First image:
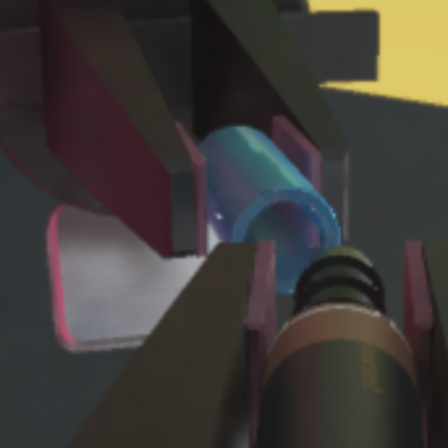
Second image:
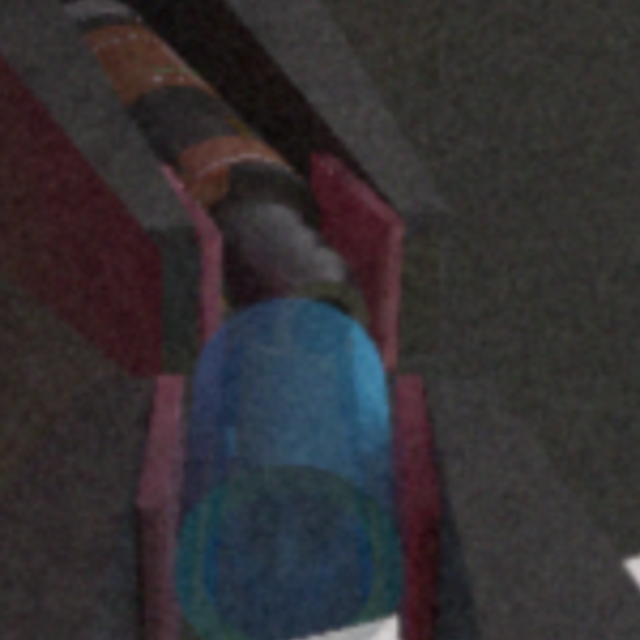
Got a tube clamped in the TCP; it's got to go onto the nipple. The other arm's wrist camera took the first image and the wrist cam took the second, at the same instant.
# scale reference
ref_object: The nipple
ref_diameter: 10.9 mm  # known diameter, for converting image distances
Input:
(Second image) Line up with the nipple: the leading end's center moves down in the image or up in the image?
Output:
Down
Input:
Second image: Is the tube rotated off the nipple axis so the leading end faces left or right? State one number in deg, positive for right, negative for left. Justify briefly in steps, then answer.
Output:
Leading end at (289, 386)
30 mm back along its center line: (288, 549)
If it were straight, that would be at (412, 551)
The difference has a component of 119.4 px left
At about 14.31 px/mm, that's 119.4 / 14.31 = 8.3 mm
Its back end leans asin(8.3 / 30) = 16° that way, so its leading end points right
Final answer: 16
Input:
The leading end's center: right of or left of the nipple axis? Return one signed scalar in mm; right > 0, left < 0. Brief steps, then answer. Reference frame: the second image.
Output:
Leading end at (289, 386), nipple at (322, 326)
Gap along the axis ≈ 14.7 mm
Pushed straight on, it lands at (242, 324)
Its miss has a component of 80.4 px left
Scale that way ≈ 11.14 px/mm
Offset = 80.4 / 11.14 = 7.2 mm
Final answer: -7.2
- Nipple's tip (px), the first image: (339, 278)
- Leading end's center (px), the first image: (285, 241)
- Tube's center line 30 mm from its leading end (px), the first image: (239, 178)
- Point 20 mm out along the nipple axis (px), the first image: (339, 222)
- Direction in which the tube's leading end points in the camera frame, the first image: [0.28, 0.42, -0.86]
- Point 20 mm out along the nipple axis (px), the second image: (395, 413)
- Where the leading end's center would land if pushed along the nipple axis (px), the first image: (281, 284)
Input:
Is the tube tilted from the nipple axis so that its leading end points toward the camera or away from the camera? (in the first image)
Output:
Toward
